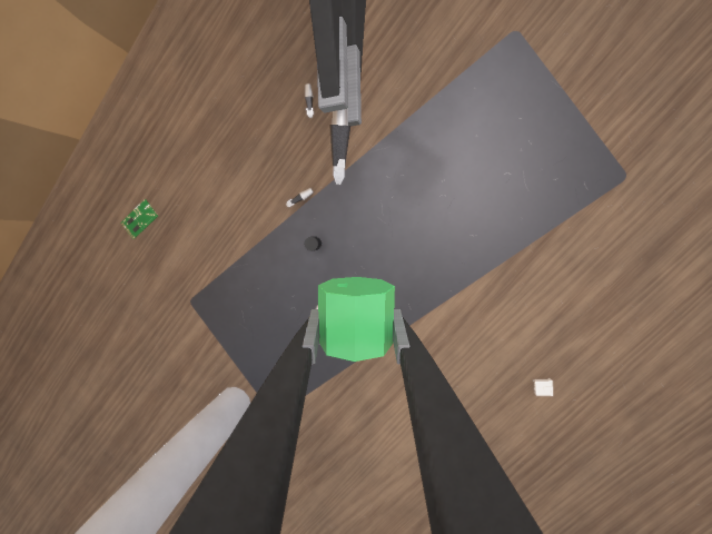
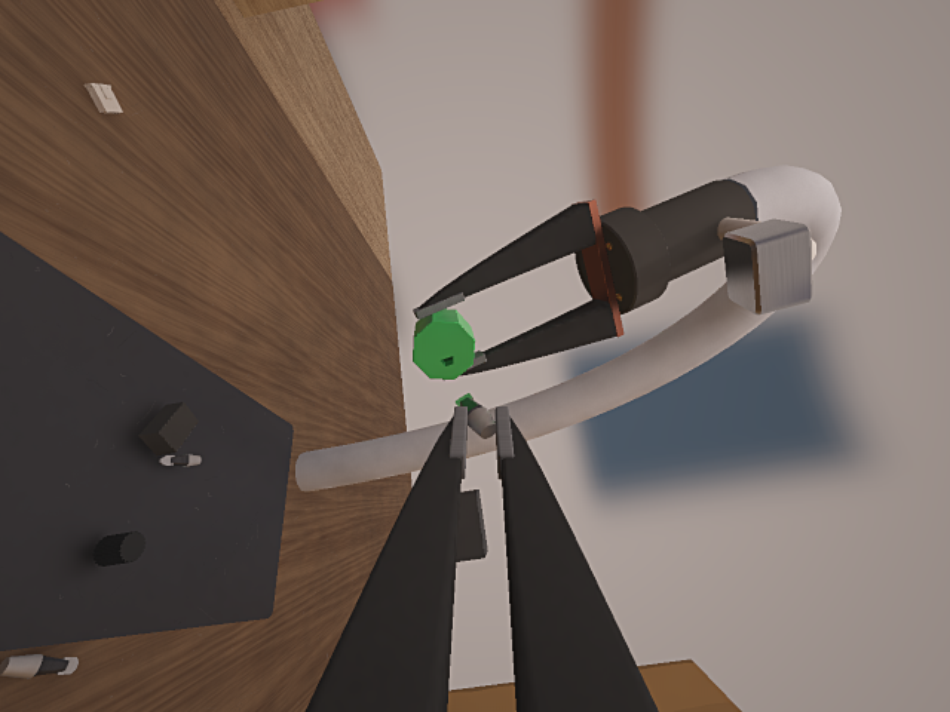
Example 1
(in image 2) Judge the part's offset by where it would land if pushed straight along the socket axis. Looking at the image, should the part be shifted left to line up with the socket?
Yes
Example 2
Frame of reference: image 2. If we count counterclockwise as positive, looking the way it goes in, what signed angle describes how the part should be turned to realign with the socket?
-10°
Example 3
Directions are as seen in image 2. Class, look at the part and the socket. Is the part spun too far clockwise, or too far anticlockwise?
anticlockwise
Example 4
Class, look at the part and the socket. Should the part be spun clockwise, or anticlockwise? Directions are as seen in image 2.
clockwise
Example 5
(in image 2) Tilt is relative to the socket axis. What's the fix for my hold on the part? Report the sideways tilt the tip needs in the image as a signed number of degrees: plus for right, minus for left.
12°
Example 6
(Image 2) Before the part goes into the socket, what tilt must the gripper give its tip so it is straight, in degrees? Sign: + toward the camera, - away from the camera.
+6°
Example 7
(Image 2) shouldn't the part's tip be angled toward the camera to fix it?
yes
